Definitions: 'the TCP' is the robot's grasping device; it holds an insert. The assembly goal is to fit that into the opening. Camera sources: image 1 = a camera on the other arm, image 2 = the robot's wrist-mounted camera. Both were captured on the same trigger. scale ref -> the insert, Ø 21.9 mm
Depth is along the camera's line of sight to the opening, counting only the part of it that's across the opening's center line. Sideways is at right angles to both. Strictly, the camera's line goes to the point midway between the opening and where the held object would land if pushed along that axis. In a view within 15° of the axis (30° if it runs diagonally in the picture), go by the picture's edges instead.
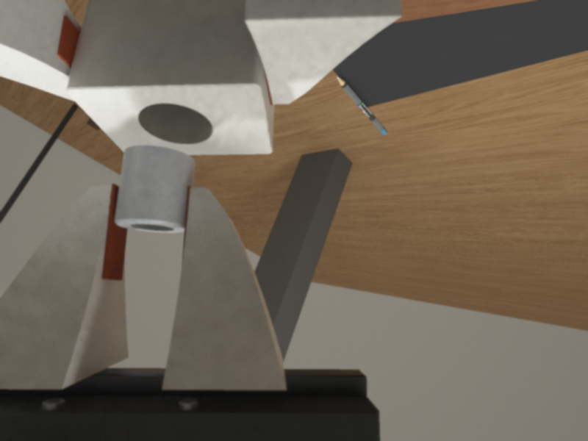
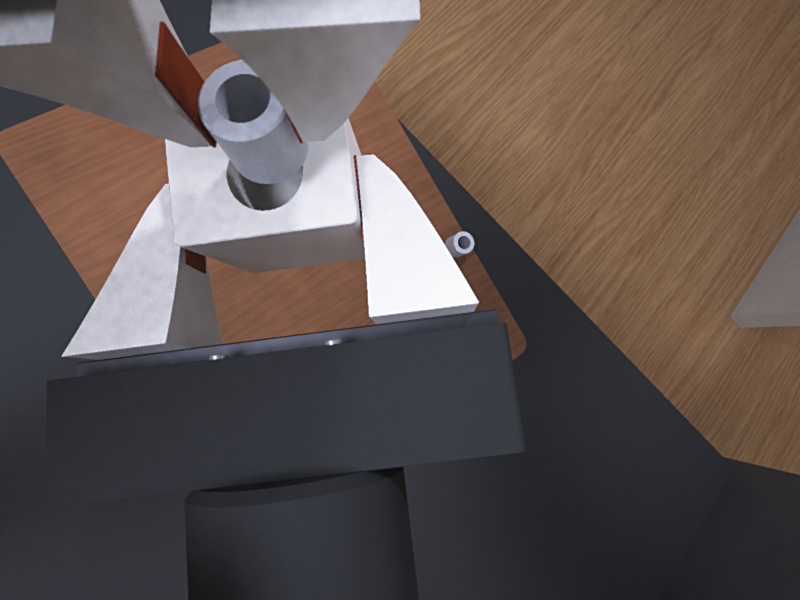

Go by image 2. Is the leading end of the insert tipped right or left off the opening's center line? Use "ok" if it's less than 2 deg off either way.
ok
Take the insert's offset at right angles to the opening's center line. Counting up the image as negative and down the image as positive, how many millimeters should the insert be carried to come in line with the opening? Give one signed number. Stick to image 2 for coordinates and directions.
+3.6 mm
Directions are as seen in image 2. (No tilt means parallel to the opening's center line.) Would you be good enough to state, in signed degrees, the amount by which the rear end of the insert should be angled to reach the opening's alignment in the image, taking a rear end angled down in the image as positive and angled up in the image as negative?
+8°
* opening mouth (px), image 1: (176, 125)
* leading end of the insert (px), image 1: (160, 158)
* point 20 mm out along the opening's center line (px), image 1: (169, 181)
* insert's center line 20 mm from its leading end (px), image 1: (153, 218)
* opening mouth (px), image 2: (264, 172)
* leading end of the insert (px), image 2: (269, 147)
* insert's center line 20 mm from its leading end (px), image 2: (246, 105)
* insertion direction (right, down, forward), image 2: [0.05, 0.07, 1.00]
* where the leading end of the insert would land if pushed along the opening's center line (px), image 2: (280, 160)
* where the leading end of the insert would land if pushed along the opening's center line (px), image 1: (164, 130)
